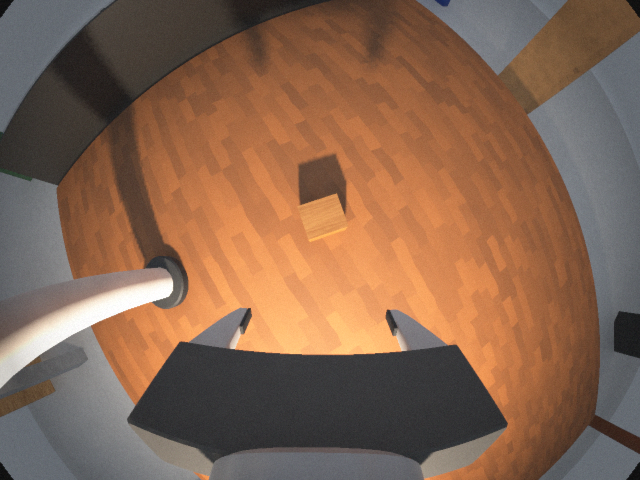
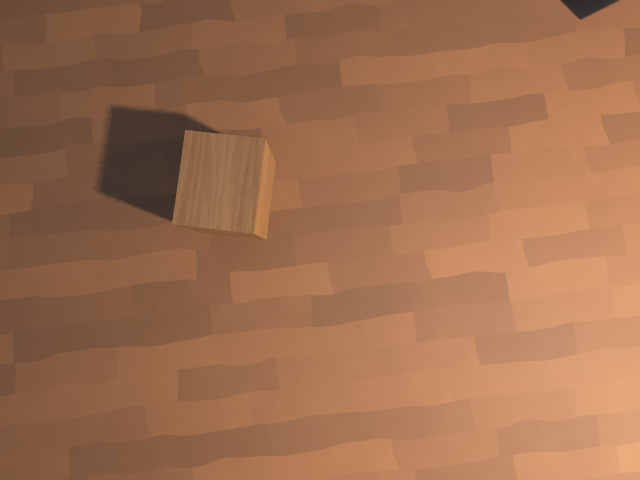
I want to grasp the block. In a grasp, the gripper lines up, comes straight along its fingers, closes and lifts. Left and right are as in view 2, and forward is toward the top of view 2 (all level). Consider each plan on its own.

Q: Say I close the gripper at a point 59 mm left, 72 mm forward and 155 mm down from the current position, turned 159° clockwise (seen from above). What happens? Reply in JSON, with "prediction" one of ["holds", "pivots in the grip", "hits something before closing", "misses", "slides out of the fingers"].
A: {"prediction": "hits something before closing"}

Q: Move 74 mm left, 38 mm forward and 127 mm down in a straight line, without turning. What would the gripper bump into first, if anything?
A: Nothing

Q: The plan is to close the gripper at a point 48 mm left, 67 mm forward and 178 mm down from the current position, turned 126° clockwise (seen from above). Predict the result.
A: It slips out as the fingers close.

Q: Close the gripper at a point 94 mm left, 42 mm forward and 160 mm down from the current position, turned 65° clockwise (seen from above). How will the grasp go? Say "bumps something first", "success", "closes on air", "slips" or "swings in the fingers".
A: success

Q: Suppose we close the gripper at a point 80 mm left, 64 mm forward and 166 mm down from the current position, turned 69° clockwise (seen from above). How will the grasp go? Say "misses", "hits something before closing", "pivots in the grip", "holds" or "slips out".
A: holds

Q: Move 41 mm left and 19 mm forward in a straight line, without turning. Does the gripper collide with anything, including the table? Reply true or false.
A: false

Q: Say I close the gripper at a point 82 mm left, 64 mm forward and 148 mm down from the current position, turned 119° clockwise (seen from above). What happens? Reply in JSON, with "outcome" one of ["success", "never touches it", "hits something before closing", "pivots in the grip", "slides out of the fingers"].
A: {"outcome": "slides out of the fingers"}

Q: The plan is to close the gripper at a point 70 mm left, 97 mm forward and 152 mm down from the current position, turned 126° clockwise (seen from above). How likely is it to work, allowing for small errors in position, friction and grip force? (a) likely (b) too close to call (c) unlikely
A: c

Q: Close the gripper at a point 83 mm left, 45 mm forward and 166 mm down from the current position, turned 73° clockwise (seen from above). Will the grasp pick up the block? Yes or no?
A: Yes
